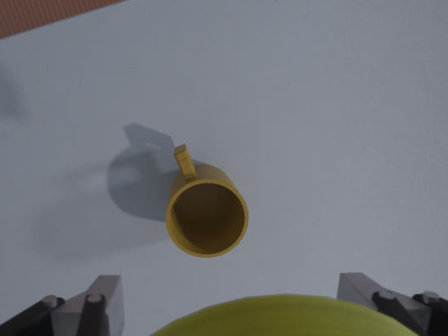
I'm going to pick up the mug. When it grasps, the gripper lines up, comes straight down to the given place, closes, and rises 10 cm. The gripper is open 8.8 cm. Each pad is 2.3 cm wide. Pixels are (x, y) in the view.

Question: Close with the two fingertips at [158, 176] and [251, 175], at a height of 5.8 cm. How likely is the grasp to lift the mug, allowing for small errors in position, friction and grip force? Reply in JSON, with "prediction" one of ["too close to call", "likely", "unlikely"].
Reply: {"prediction": "likely"}
